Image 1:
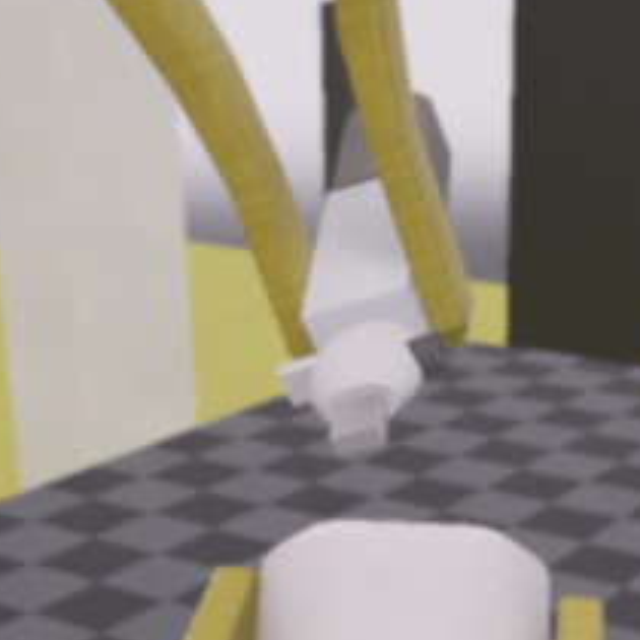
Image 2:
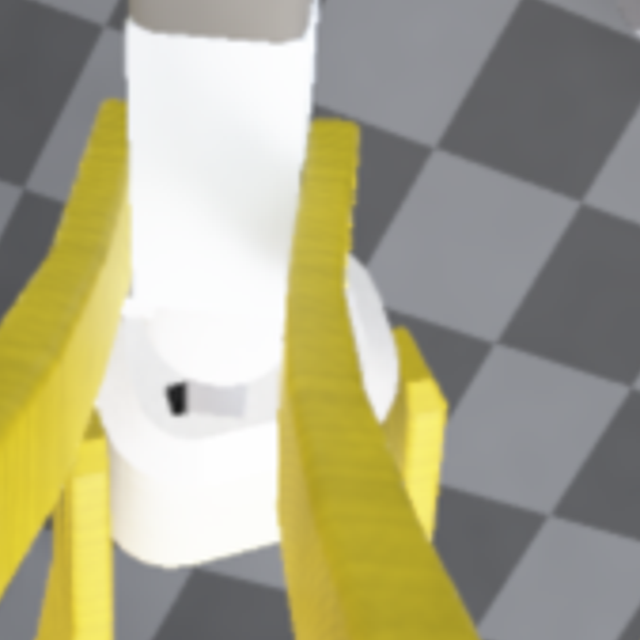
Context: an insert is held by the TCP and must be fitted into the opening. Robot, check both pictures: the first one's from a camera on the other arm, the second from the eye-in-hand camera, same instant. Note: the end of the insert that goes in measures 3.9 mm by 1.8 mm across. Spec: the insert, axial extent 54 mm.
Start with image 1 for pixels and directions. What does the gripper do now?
Swing the insert's tail end 3 degrees left and 20 degrees to the near side, pivoting on its leading end. Twist it 23 degrees counterclockwise, as seen from its tail end. Shift the insert 3.0 mm to the far side. Then guide it straight in.
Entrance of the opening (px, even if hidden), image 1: (351, 544)
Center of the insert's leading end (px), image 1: (357, 441)
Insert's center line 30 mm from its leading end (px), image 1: (383, 253)
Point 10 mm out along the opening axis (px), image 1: (357, 435)
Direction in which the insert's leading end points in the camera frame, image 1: [-0.02, 0.64, -0.77]
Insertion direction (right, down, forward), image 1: [0.00, 0.87, -0.49]
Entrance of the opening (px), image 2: (198, 394)
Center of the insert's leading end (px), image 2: (218, 405)
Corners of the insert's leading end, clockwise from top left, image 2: (190, 391), (249, 397), (246, 419), (186, 413)
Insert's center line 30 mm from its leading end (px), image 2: (223, 79)
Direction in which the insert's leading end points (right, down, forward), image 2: [-0.04, 0.71, 0.71]
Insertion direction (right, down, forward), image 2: [-0.10, 0.42, 0.90]
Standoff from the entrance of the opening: 7.4 mm
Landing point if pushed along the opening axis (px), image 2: (210, 434)
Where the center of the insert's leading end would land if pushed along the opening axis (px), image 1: (352, 523)
